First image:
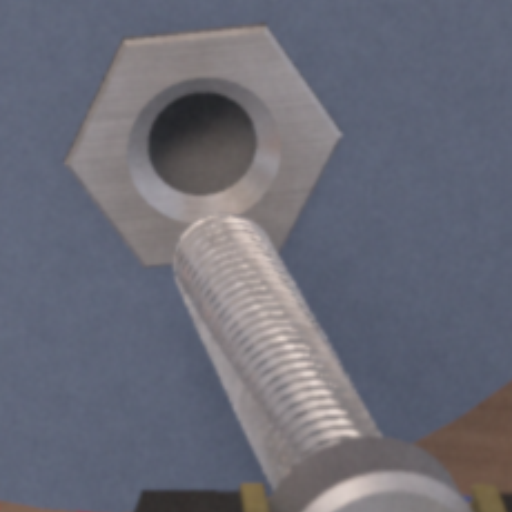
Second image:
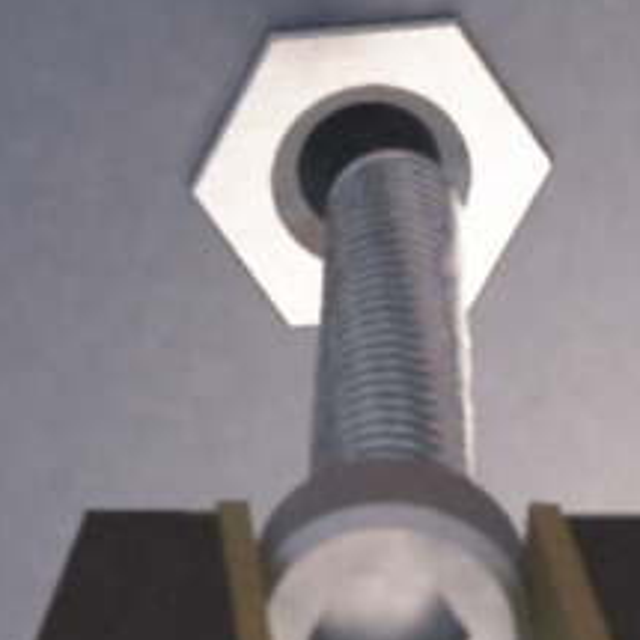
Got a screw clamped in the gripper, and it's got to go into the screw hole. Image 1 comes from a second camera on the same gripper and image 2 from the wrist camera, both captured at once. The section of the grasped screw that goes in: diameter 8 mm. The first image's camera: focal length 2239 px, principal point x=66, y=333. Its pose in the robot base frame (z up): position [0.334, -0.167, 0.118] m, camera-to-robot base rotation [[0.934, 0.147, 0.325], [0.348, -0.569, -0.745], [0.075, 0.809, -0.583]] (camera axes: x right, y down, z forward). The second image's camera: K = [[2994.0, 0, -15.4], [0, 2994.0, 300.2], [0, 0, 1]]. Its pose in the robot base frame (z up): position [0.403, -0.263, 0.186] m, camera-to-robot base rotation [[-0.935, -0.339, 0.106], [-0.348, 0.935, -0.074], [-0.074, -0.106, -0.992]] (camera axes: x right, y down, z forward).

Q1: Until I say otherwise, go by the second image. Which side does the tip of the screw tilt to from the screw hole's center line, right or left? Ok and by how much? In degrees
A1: right, 5.5 degrees
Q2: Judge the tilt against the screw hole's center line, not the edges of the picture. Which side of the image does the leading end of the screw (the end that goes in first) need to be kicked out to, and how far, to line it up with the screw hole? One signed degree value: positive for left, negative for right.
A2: 5.5°
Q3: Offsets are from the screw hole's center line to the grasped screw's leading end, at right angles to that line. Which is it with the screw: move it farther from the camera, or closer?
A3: Move it farther from the camera, 3.6 mm.
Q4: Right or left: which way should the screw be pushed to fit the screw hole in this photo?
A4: It should be pushed to the left.
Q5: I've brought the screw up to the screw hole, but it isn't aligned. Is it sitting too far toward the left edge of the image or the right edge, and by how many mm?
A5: The right edge, 0.9 mm
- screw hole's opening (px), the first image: x=204, y=151
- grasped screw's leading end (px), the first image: x=220, y=257
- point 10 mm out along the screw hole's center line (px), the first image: x=215, y=193
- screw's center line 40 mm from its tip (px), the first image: x=345, y=498
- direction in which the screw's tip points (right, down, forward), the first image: [-0.13, -0.40, 0.91]
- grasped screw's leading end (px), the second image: x=393, y=210
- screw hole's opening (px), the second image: x=371, y=179
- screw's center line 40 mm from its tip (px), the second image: x=389, y=537
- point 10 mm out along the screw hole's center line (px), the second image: x=386, y=240
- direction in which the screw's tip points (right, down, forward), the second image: [0.13, -0.41, 0.90]
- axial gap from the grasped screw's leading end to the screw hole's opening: 14.2 mm
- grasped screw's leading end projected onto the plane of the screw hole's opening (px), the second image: x=372, y=123
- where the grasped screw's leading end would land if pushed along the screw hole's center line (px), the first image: x=204, y=193
